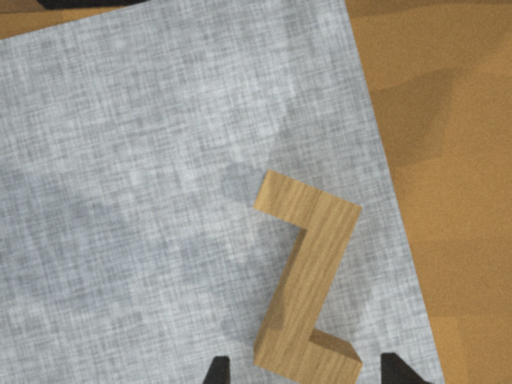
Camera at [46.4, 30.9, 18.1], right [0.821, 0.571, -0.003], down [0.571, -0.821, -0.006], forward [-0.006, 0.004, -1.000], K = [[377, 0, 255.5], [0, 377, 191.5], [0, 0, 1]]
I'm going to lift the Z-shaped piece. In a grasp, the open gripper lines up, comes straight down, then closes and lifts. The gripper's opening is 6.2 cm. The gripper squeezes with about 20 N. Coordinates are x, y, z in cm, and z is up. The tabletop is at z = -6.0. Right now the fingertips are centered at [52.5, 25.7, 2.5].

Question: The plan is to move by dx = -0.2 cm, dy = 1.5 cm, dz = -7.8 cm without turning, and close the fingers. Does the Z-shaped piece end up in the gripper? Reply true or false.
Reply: true

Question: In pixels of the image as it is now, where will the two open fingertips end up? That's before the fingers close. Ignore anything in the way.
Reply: [250, 299] and [350, 297]

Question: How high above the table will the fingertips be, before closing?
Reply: 0.7 cm
